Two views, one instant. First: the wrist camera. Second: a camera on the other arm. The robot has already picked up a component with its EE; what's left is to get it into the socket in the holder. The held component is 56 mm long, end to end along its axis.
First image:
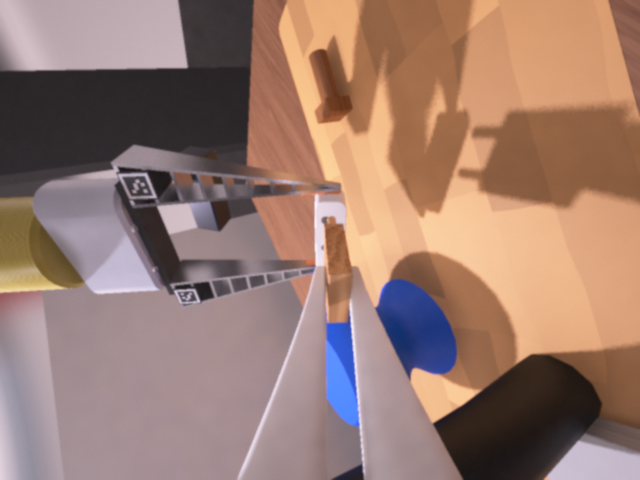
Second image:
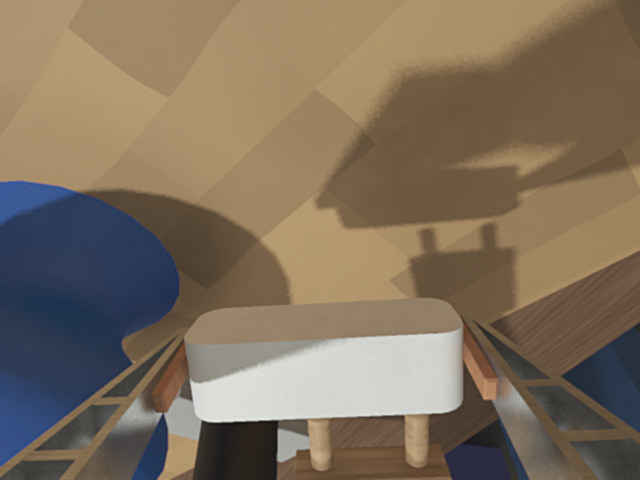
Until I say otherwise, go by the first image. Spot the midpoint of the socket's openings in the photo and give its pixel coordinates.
(325, 234)
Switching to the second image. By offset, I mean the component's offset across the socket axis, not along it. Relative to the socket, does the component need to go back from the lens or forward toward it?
Forward toward the lens, 3.6 mm.
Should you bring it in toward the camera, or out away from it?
In toward the camera
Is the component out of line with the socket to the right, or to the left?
right
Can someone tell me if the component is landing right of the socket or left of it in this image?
It's landing right of it.
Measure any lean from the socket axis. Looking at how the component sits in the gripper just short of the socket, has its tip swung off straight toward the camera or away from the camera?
Its tip has swung 3° toward the camera.
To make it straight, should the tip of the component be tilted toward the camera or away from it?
The tip should be tilted 3° away from the camera.
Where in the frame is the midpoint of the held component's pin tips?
(367, 410)
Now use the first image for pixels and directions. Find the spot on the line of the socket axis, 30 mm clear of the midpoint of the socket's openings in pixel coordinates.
(325, 264)
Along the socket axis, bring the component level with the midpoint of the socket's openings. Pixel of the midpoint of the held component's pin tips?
(330, 228)
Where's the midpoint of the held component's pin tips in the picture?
(331, 233)
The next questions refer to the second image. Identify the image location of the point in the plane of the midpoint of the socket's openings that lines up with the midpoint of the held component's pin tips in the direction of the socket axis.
(366, 389)
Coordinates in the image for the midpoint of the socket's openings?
(346, 398)
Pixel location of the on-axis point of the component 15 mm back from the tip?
(369, 463)
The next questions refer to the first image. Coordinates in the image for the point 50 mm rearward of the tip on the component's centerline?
(338, 292)
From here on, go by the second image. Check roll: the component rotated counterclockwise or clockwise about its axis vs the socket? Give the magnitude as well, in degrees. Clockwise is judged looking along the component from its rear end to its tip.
0°
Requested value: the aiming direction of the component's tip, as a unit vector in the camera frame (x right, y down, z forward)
[-0.06, -0.96, -0.27]
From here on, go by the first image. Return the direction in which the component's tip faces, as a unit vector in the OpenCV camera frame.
[-0.05, -0.62, 0.78]
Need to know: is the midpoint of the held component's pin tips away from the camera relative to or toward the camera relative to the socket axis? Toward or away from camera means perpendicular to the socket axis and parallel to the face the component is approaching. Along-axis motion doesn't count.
toward
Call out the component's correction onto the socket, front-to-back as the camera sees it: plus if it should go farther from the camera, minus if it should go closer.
+4.7 mm
